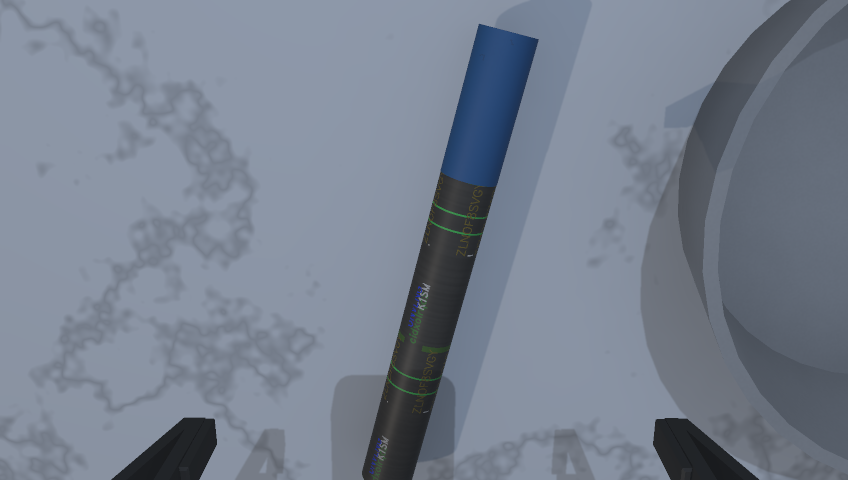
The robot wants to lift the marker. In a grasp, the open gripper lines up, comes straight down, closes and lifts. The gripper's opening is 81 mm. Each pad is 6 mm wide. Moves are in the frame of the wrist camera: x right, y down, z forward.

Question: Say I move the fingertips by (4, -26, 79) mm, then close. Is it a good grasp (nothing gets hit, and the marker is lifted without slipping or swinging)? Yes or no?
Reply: Yes
